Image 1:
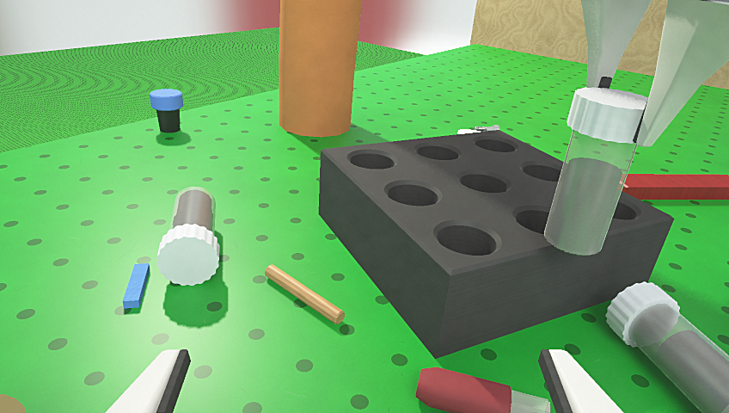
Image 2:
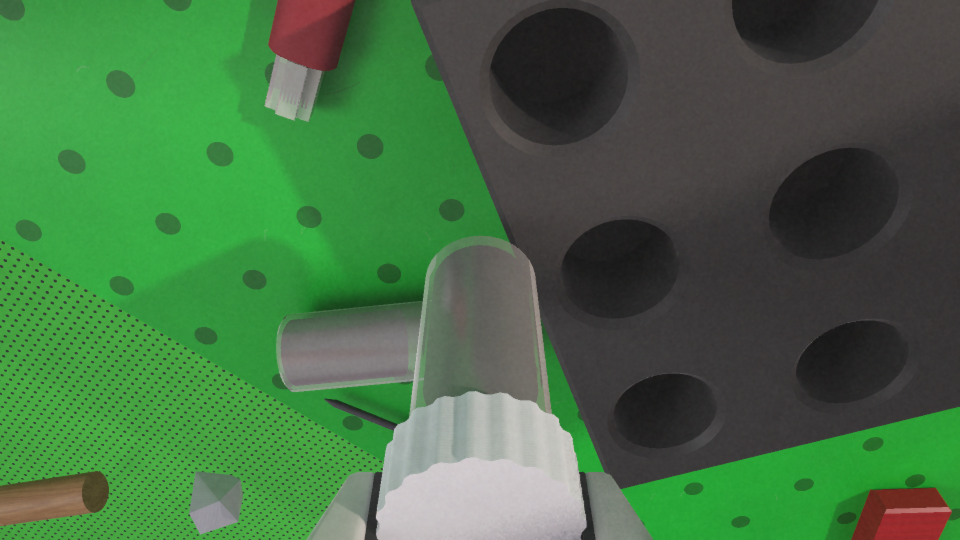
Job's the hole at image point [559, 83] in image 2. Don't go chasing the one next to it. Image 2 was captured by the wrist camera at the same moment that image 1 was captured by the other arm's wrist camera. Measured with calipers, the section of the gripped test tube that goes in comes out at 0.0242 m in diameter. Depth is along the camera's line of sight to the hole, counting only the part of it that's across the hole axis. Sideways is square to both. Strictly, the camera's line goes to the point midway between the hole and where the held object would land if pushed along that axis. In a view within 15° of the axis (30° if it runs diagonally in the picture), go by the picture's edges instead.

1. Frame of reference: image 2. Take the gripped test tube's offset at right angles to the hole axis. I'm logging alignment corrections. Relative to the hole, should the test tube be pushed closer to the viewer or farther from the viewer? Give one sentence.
It should be pushed closer to the viewer.
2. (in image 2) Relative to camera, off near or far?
Far
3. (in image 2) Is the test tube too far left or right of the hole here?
left
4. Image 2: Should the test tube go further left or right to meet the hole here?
right
